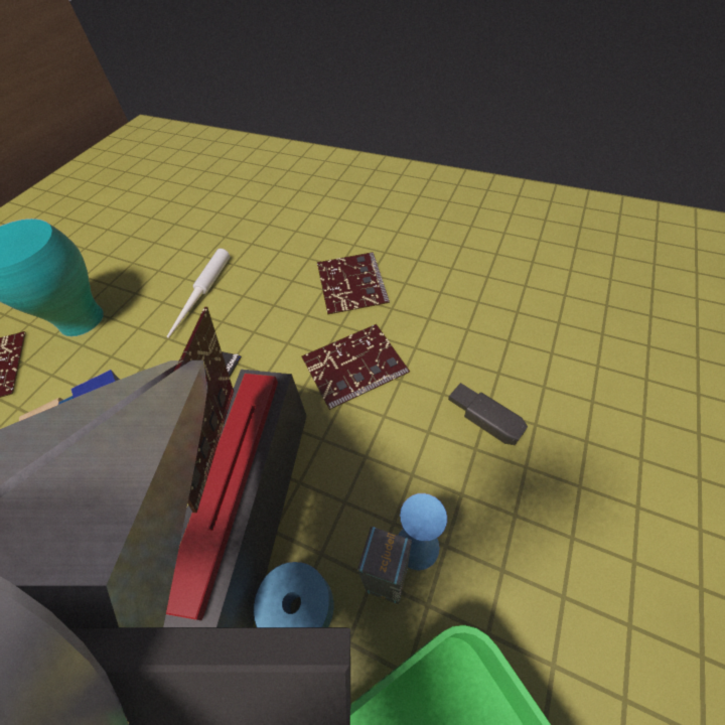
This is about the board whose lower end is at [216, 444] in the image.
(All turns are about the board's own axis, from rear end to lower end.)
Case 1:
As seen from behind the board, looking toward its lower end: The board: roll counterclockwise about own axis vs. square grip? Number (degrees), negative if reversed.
0

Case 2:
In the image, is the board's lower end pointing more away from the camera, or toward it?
Away
